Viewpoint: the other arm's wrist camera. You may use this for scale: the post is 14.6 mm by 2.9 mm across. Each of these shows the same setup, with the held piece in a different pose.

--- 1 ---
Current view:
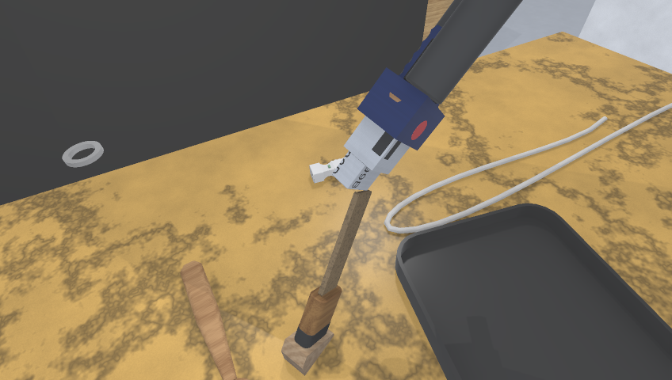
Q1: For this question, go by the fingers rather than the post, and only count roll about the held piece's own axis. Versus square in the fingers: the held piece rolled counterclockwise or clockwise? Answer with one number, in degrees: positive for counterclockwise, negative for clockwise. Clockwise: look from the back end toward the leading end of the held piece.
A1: -30
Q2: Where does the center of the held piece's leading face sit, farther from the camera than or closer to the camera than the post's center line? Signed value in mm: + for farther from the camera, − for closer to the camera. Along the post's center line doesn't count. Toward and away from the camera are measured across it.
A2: -4.4
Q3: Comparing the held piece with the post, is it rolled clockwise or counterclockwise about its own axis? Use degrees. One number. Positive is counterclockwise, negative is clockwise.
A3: -2
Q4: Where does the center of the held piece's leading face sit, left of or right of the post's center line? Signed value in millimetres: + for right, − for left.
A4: -7.5
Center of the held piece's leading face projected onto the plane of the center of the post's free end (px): (348, 188)

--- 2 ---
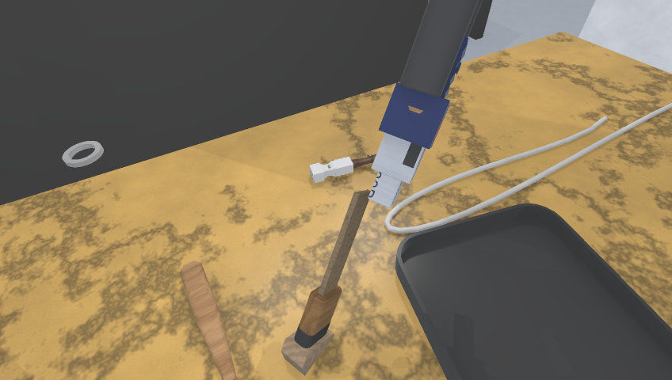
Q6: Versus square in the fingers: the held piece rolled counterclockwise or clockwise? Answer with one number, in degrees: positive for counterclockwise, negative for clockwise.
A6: 0
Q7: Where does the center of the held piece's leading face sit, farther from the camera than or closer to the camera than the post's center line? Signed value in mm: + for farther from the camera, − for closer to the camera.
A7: -4.1
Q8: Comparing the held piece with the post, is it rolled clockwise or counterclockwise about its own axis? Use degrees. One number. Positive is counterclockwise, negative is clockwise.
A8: 13
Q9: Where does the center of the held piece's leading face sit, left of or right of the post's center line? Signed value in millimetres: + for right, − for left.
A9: 9.9
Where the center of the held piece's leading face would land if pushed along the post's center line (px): (382, 200)

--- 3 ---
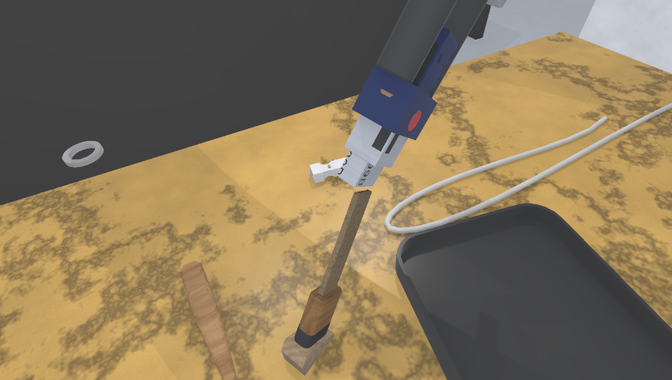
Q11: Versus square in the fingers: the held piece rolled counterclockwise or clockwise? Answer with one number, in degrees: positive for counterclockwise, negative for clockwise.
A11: 0
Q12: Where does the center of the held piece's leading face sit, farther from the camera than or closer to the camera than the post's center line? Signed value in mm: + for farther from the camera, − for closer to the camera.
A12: 0.6
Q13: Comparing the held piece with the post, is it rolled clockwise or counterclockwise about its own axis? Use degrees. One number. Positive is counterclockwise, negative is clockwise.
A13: 0
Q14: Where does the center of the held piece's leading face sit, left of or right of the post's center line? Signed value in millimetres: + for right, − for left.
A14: -5.4
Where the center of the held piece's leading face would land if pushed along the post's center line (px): (353, 187)

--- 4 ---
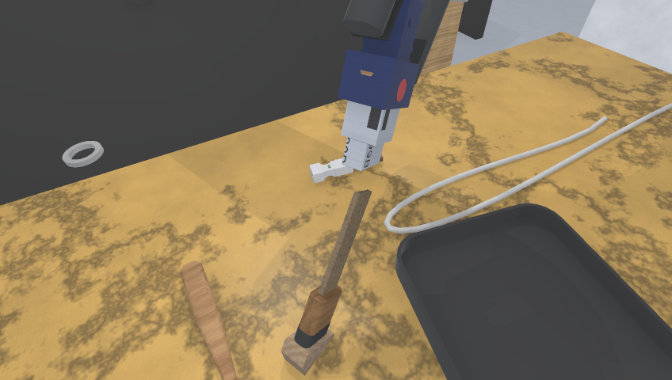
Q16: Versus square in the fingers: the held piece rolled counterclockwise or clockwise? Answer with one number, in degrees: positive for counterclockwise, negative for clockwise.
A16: 7
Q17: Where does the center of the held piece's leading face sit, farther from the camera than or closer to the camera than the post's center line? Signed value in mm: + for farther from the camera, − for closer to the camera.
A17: 5.6
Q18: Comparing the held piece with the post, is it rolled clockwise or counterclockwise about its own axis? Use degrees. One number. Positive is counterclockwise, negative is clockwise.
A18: 4
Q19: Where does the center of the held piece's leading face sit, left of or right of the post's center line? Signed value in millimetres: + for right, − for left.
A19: -5.7
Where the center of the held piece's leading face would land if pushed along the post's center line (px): (353, 184)

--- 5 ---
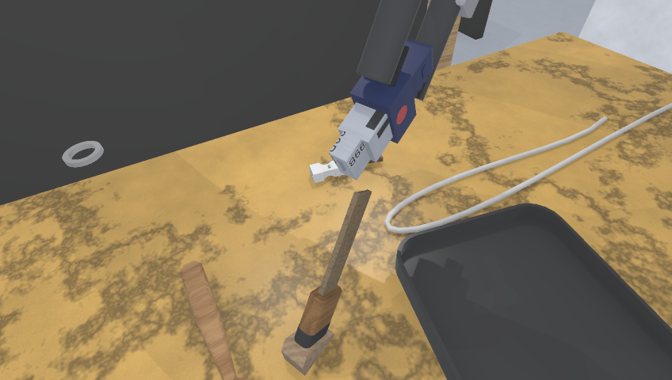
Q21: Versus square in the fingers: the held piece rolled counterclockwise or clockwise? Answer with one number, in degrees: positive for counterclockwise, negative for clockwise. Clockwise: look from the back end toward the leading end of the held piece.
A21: -1
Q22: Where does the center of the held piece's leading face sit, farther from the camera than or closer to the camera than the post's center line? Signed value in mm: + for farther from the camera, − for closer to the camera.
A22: 4.7
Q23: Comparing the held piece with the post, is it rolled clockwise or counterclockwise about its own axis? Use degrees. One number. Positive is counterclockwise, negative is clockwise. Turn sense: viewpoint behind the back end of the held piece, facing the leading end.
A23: 0
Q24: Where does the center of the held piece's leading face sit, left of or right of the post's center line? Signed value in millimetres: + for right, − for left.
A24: -13.3
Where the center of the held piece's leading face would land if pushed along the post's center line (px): (338, 180)

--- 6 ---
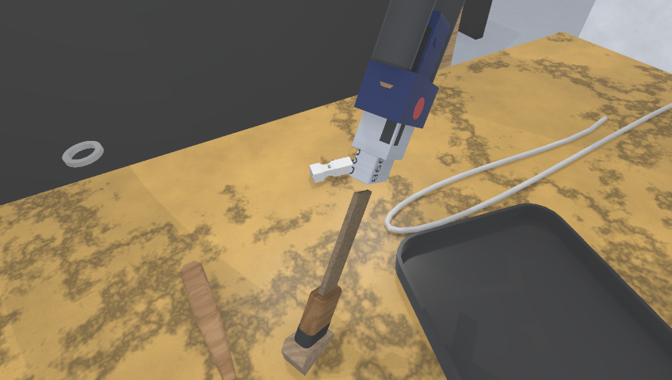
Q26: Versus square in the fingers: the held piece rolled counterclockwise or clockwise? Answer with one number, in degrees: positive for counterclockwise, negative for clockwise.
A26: 0
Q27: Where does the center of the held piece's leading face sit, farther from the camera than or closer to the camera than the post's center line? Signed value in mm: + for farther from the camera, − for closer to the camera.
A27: 0.0
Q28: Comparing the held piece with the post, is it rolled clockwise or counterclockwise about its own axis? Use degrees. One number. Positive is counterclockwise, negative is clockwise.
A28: 0
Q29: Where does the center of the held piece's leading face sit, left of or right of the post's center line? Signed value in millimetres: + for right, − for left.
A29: 0.0
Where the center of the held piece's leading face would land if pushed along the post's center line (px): (363, 191)

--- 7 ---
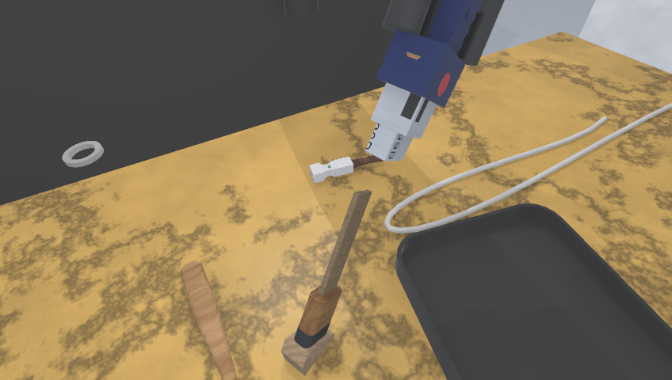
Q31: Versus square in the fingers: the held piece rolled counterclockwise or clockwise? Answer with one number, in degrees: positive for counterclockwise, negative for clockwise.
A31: 29
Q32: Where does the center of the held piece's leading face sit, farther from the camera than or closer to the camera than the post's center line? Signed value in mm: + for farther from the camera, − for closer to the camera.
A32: -2.2
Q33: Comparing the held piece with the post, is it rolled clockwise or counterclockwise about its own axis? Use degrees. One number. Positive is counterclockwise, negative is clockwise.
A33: 0
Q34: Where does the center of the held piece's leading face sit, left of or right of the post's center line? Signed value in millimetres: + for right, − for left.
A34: 3.4
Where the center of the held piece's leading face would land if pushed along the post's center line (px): (369, 194)
